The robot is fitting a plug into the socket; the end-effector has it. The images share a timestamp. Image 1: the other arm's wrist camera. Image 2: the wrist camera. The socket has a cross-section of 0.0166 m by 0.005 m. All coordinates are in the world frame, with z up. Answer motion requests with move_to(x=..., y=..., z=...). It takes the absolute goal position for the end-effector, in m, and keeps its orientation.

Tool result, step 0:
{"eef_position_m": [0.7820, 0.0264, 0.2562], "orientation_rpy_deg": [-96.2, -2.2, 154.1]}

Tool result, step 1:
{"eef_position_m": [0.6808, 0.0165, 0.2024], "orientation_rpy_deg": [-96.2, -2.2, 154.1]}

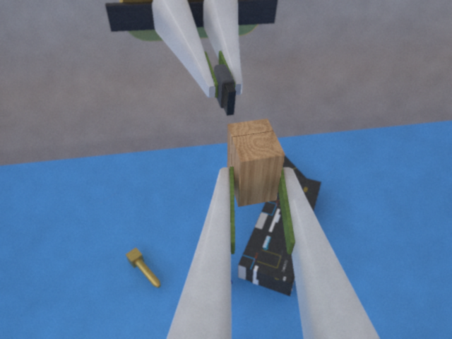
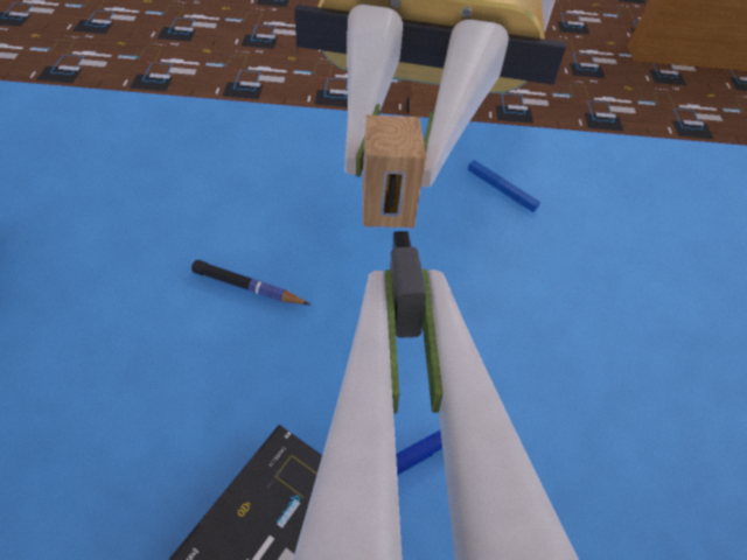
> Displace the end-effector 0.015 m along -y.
move_to(x=0.6808, y=0.0015, z=0.2024)
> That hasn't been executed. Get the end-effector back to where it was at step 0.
move_to(x=0.7820, y=0.0264, z=0.2562)
